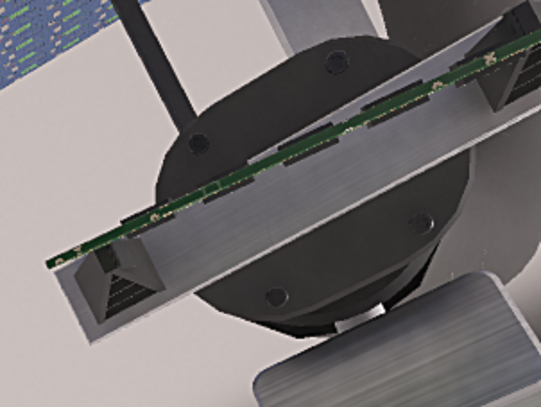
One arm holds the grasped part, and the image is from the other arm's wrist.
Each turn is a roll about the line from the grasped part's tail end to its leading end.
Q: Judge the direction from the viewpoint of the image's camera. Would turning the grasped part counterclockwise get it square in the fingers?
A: Yes
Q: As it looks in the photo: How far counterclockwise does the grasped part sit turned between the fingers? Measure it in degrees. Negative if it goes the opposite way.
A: -5
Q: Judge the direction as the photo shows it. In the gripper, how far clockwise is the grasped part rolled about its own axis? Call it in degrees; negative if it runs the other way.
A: 5
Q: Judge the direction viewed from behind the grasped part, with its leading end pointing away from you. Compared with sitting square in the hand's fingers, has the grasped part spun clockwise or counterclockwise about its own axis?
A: Counterclockwise
